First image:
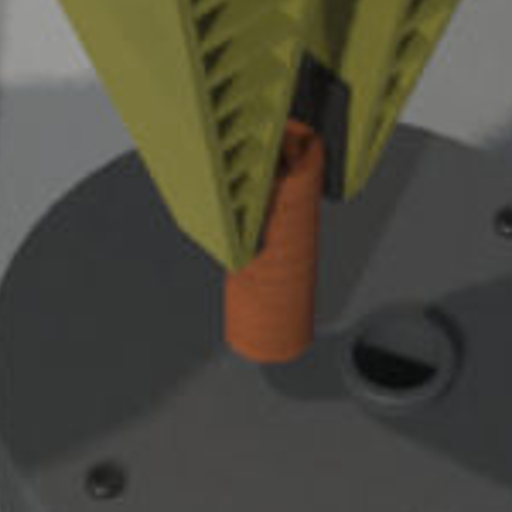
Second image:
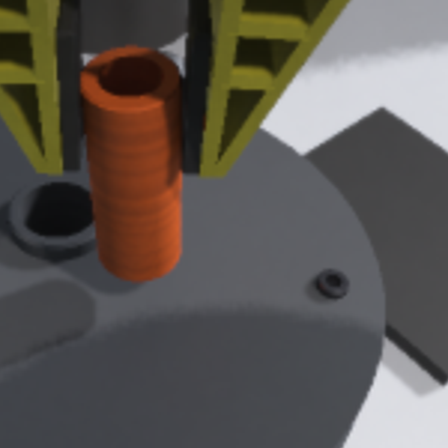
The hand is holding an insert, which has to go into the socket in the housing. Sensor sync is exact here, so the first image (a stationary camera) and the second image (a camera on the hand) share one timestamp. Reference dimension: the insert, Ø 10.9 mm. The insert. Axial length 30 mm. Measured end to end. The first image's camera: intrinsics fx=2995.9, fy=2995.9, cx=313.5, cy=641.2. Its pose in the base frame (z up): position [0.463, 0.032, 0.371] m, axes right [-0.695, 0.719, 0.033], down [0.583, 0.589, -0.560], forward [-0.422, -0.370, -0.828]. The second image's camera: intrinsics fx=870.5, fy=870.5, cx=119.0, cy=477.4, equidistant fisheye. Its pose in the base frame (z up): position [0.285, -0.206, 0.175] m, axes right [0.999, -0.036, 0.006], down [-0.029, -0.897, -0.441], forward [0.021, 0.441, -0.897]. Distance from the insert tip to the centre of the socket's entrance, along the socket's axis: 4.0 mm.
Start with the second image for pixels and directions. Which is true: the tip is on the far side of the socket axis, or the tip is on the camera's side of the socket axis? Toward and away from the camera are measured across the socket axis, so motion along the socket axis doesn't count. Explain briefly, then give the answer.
The second image: tip at [139, 249], socket at [58, 209]
The first image: tip at [269, 330], socket at [396, 354]
Let g be the gap along the axis, d the offset away from the second image's camera, and s the offset to the right in the second image
s ≈ 10.9 mm
In the second image it looks -6.0 mm out along the axis: 0.69 g + 0.72 d - 0.04 s = -6.0
In the first image it looks 1.7 mm out along the axis: 0.64 g - 0.49 d - 0.59 s = 1.7
Solving: g = 3.9 mm, d = -11.5 mm
=> camera's side
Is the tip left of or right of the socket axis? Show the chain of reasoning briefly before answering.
Tip at [139, 249], socket at [58, 209]
Gap along the axis ≈ 4.0 mm
Pushed straight in, it lands at [138, 268]
Its miss has a component of 78.9 px right
Scale that way ≈ 7.23 px/mm
Offset = 78.9 / 7.23 = 10.9 mm
=> right
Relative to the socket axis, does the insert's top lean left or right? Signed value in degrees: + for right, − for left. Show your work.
Tip at [139, 249]
20 mm back along its center line: [133, 140]
If it were straight, that would be at [143, 135]
The difference has a component of 10.0 px left
At about 8.86 px/mm, that's 10.0 / 8.86 = 1.1 mm
Its top leans asin(1.1 / 20) = 3° that way, so its tip points right
=> -3
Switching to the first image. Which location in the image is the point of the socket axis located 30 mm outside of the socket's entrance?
[411, 188]
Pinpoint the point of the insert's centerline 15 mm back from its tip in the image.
[273, 241]
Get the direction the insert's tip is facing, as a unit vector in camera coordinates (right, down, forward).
[-0.04, 0.62, 0.79]
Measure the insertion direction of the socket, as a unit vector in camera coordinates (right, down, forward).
[-0.03, 0.56, 0.83]
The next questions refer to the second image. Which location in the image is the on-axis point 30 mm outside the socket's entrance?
[46, 37]
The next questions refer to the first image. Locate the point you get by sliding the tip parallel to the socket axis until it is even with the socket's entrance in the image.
[268, 350]
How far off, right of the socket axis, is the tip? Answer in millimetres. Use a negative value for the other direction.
-15.8
